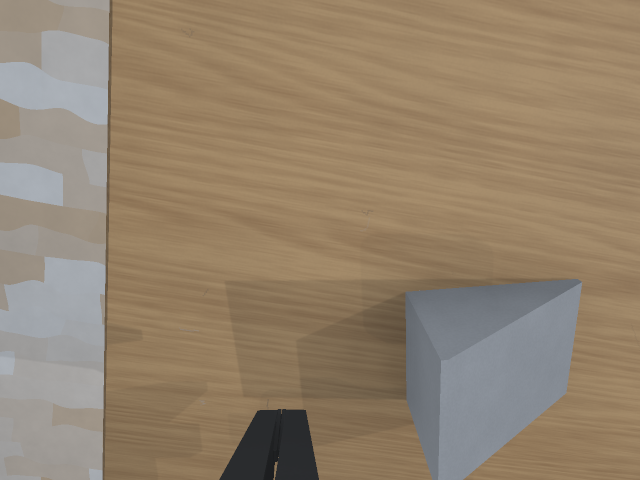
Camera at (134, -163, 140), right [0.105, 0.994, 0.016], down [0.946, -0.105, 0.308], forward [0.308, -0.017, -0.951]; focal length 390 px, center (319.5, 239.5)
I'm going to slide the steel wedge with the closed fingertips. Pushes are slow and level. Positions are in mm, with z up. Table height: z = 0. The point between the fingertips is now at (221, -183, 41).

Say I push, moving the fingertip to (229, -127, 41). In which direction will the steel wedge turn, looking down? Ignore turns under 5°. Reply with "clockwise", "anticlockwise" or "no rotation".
no rotation

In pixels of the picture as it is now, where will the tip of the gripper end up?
(463, 417)

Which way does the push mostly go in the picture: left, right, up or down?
right

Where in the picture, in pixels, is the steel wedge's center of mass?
(478, 367)

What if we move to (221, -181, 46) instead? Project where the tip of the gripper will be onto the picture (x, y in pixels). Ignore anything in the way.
(287, 427)

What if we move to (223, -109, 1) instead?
(472, 329)
